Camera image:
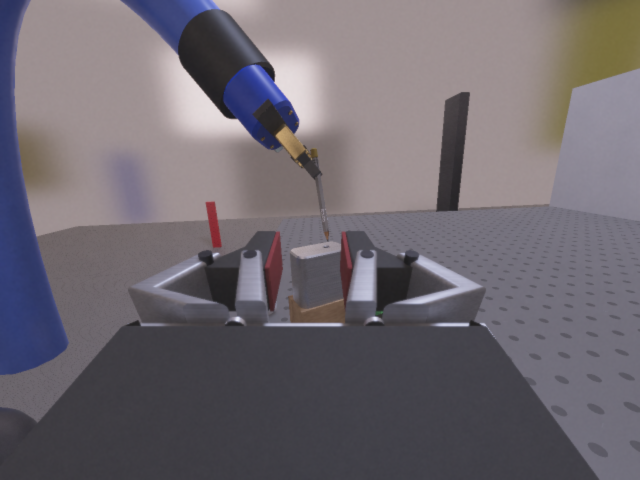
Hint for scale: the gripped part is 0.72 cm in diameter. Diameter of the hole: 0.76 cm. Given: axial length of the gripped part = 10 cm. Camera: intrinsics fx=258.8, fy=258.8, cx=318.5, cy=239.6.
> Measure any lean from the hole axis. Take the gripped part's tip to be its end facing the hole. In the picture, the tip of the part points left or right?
right
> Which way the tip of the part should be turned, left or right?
It should be turned to the left.
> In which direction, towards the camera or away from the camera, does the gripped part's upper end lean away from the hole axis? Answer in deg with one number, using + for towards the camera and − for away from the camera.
-9
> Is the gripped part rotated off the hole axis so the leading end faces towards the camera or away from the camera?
Towards
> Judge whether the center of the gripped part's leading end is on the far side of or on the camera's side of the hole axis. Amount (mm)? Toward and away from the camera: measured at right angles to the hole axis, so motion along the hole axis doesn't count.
Can't tell exactly from this view: probably between 22.0 mm to the camera's side and 6.0 mm to the camera's side. A closer look or another angle would help.
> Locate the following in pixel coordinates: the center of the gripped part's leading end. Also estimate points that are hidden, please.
(327, 241)
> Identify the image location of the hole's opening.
(326, 246)
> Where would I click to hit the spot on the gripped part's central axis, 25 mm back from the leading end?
(324, 219)
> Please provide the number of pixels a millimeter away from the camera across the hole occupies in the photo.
0.3
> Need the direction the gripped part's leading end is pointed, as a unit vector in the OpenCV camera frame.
[0.16, 0.98, 0.11]
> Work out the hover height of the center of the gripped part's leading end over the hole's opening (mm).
8.6
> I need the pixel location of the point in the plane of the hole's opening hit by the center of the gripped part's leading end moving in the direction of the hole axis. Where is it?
(328, 249)
